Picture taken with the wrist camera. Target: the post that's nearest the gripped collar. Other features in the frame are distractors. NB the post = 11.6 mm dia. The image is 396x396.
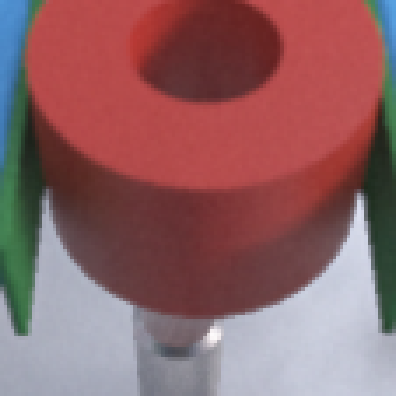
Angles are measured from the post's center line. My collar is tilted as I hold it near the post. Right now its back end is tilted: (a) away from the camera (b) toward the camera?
a
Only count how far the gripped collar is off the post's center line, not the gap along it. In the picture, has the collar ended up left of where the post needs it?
No
